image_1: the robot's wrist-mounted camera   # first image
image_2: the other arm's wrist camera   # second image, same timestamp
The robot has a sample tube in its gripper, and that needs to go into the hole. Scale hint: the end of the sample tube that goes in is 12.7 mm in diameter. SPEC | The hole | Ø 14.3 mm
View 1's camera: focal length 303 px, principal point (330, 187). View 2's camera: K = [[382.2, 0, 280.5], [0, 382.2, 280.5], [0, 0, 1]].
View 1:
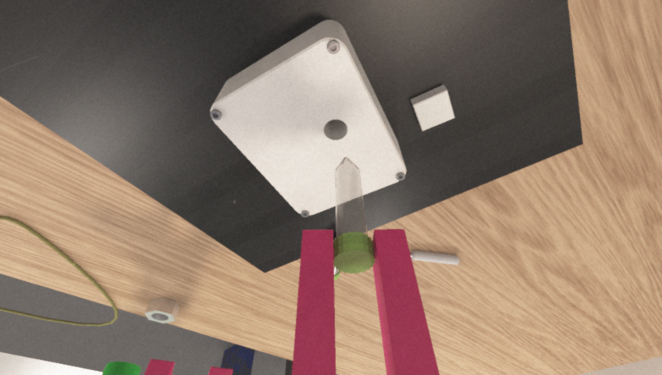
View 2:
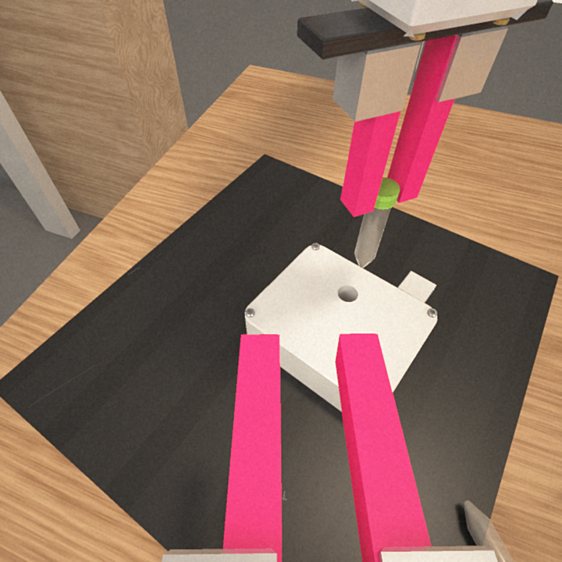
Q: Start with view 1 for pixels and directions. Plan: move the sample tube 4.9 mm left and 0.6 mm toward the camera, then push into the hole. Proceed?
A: Yes. It's already straight, so go ahead.
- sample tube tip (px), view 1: (346, 159)
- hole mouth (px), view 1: (335, 130)
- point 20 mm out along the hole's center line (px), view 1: (336, 149)
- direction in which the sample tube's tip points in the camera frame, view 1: [-0.01, -0.68, 0.74]
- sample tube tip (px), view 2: (361, 266)
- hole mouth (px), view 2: (347, 293)
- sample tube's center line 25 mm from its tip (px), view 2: (369, 238)
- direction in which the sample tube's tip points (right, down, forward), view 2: [-0.01, 0.60, 0.80]
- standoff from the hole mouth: 28.1 mm
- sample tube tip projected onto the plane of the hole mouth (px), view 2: (354, 291)
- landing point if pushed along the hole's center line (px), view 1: (343, 130)
